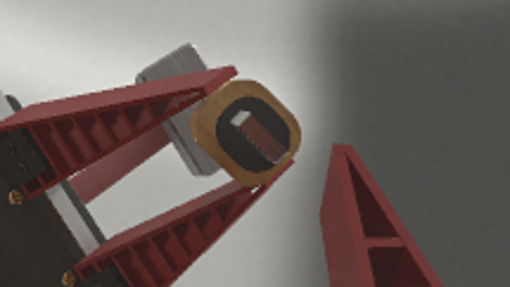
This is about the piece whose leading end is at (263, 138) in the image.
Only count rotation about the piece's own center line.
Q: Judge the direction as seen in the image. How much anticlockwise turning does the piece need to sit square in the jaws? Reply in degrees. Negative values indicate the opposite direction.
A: -12
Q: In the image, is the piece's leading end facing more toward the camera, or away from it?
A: Toward
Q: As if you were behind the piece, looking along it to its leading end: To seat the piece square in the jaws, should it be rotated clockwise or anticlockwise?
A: Anticlockwise
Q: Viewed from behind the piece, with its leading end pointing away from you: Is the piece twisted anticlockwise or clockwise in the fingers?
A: Clockwise
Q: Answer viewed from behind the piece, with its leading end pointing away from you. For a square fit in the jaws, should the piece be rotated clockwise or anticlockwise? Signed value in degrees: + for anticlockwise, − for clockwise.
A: 12
